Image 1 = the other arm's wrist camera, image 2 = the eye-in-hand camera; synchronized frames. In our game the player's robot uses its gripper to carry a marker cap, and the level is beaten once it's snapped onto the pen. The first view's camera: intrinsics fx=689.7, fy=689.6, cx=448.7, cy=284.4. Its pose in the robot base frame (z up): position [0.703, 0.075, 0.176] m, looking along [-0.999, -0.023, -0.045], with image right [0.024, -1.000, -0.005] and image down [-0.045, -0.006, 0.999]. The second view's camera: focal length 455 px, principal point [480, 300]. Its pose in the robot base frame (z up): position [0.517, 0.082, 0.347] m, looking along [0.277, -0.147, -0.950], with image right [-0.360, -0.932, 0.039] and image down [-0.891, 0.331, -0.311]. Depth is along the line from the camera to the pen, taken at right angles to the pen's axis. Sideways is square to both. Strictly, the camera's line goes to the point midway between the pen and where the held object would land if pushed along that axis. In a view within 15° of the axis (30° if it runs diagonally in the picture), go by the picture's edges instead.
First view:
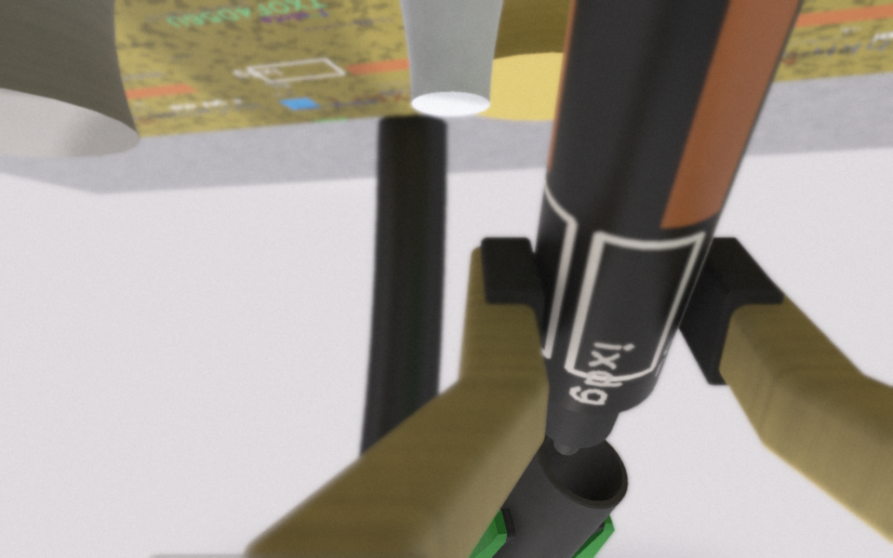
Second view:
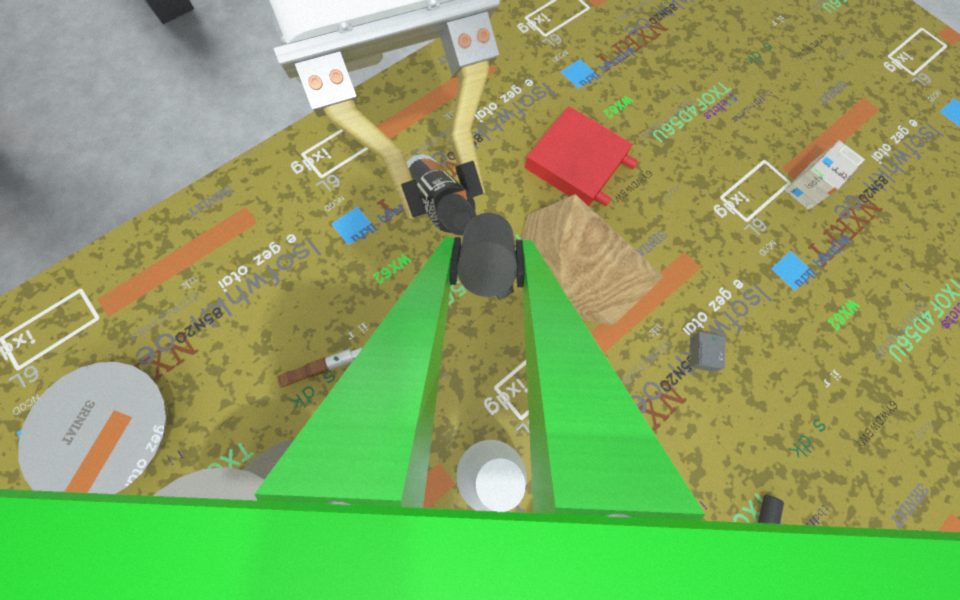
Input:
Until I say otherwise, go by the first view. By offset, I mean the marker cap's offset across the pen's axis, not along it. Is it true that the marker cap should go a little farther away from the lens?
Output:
No

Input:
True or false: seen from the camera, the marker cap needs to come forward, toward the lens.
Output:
True

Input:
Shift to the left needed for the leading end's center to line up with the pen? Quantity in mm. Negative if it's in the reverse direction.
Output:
+3.6

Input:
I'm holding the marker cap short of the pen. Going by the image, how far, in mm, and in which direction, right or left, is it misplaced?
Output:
3.6 mm, right

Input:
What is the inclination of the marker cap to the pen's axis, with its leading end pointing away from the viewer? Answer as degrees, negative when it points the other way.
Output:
+11

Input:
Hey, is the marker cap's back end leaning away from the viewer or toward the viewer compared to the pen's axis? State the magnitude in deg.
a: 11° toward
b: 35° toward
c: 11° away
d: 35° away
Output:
a

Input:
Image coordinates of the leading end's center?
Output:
[583, 462]

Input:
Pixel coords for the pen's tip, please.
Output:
[566, 444]

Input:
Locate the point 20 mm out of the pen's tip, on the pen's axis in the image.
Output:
[551, 502]

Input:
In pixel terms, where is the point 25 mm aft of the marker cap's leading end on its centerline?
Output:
[527, 534]

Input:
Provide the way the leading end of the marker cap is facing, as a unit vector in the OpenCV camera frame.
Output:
[0.33, -0.72, -0.61]

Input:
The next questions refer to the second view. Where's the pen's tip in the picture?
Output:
[467, 227]

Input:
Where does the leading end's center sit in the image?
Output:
[488, 236]

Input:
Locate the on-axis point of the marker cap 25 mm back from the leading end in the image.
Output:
[487, 264]

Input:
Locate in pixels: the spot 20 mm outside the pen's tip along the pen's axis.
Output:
[483, 246]

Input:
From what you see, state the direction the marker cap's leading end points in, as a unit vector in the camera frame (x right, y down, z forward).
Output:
[0.03, -0.46, 0.89]

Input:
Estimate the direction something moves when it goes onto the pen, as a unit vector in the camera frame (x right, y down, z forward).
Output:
[-0.29, -0.45, 0.85]

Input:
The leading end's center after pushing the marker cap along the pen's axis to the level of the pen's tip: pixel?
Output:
[480, 228]

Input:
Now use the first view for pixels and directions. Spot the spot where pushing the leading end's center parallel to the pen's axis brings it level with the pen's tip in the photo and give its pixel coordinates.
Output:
[592, 433]

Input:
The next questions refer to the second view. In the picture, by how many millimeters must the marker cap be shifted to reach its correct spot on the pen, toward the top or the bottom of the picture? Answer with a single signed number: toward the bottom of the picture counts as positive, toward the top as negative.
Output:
-1.0 mm
